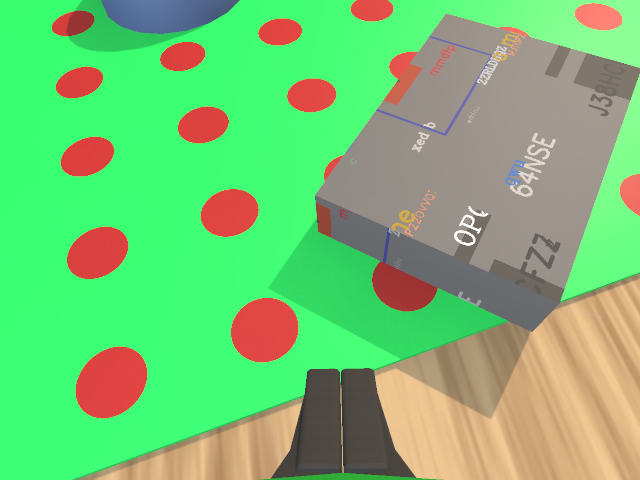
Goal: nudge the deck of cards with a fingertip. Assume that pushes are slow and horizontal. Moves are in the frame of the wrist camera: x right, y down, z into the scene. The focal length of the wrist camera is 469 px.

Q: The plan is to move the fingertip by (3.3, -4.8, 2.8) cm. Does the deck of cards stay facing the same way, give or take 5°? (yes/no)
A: yes

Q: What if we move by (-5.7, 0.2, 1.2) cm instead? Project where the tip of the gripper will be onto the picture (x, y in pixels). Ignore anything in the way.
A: (102, 393)
